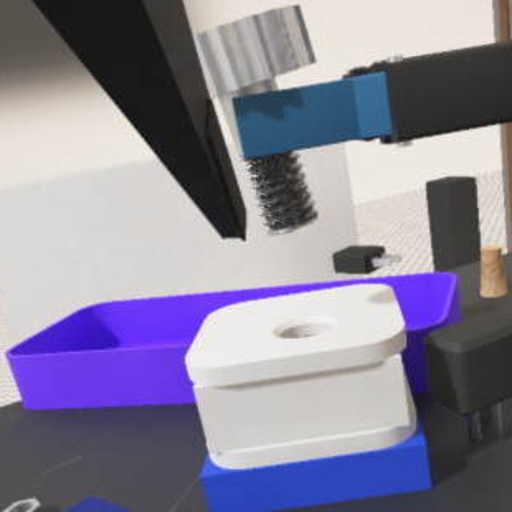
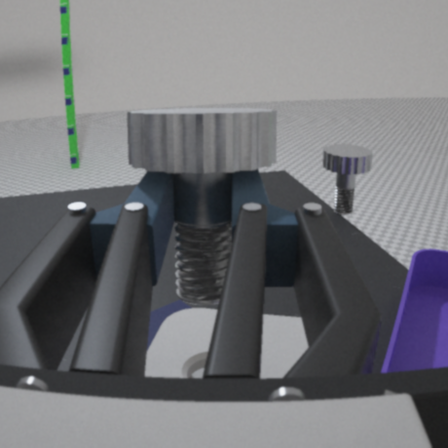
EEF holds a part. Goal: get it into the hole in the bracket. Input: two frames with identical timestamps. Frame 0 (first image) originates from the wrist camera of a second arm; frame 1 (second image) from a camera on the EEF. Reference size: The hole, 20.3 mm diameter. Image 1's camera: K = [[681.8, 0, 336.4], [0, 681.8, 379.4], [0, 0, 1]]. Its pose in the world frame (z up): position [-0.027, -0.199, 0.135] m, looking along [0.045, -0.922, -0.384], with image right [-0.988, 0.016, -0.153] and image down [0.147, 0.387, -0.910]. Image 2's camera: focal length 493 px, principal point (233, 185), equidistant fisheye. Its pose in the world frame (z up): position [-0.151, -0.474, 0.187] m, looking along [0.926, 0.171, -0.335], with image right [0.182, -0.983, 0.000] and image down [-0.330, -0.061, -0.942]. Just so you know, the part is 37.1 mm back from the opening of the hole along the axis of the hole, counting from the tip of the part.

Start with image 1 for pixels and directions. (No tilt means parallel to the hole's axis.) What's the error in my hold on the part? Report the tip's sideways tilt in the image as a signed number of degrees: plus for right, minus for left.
8.8°

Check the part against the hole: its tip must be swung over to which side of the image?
Left

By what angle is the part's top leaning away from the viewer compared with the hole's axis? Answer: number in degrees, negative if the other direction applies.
-1.1

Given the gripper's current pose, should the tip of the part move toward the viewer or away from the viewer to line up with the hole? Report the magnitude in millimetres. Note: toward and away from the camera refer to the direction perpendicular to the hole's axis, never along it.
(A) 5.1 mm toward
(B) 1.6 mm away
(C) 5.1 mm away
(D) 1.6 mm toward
B

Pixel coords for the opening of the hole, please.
(304, 326)

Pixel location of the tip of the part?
(293, 226)

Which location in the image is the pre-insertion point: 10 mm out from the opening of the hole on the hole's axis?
(300, 300)

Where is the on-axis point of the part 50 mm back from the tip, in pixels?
(242, 75)

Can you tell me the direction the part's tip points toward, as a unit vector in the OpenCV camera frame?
[0.30, 0.87, 0.40]

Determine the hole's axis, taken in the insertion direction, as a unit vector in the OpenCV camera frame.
[0.15, 0.91, 0.38]

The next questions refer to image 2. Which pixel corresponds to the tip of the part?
(204, 294)

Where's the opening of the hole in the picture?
(212, 370)

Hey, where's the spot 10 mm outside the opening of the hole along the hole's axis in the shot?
(212, 350)

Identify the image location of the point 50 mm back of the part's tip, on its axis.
(202, 151)

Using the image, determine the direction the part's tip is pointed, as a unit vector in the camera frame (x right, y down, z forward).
[0.00, 0.98, 0.19]

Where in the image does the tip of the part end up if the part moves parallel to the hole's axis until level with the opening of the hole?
(207, 373)

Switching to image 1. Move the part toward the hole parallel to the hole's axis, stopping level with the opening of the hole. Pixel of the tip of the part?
(311, 326)

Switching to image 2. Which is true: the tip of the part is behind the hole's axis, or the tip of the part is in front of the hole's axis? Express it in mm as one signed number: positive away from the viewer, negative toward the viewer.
-2.2
